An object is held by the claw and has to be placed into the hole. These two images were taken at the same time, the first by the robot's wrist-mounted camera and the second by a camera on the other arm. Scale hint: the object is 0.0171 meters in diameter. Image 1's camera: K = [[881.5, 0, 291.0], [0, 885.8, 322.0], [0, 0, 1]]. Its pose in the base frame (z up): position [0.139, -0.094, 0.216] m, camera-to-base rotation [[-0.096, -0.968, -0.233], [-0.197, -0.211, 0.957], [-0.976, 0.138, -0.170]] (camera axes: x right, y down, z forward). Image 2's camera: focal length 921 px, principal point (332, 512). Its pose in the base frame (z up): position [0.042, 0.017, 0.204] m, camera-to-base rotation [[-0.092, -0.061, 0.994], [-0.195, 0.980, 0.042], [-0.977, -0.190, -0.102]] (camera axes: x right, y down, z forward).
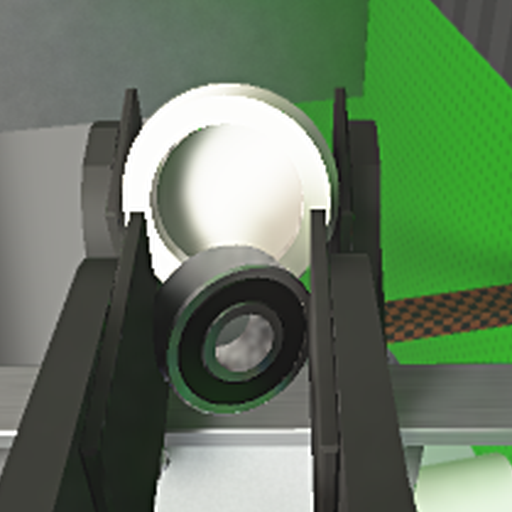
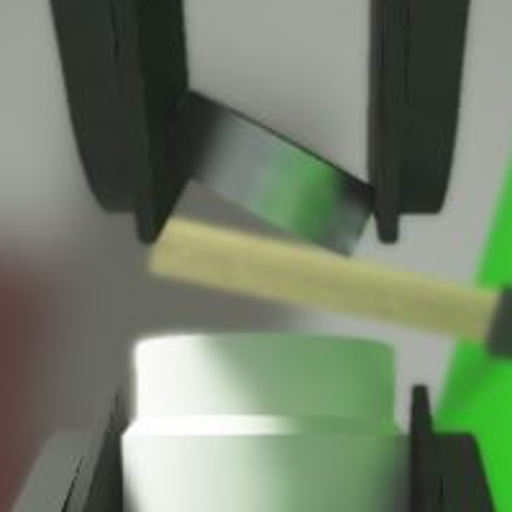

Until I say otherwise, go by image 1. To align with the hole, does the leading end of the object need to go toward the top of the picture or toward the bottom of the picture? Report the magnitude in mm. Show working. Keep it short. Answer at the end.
Leading end at (222, 319), hole at (226, 202)
Gap along the axis ≈ 10.0 mm
Pushed straight in, it lands at (228, 299)
Its miss has a component of 96.9 px toward the bottom of the picture
Scale that way ≈ 8.54 px/mm
Offset = 96.9 / 8.54 = 11.3 mm
=> 11.3 mm up
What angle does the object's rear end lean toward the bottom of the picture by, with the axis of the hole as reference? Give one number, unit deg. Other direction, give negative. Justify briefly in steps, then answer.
Leading end at (222, 319)
10 mm back along its center line: (262, 363)
If it were straight, that would be at (214, 343)
The difference has a component of 23.7 px toward the bottom of the picture
At about 9.97 px/mm, that's 23.7 / 9.97 = 2.4 mm
Its rear end leans asin(2.4 / 10) = 14° that way, so its leading end points toward the top of the picture
=> 14
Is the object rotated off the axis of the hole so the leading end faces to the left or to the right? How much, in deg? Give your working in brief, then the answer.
Leading end at (222, 319)
10 mm back along its center line: (262, 363)
If it were straight, that would be at (214, 343)
The difference has a component of 47.1 px to the right
At about 10.3 px/mm, that's 47.1 / 10.3 = 4.6 mm
Its rear end leans asin(4.6 / 10) = 27° that way, so its leading end points to the left
=> 27° left
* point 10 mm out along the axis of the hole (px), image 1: (220, 212)
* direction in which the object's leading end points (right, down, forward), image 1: [-0.46, -0.43, 0.78]
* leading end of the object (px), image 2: (256, 208)
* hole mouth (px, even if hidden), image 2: (267, 349)
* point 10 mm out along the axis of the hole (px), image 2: (267, 241)
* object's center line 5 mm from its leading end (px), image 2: (284, 148)
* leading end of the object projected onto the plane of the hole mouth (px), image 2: (257, 333)
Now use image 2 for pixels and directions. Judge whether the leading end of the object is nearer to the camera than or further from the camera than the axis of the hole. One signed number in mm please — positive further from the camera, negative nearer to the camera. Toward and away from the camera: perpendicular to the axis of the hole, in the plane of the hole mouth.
-11.3
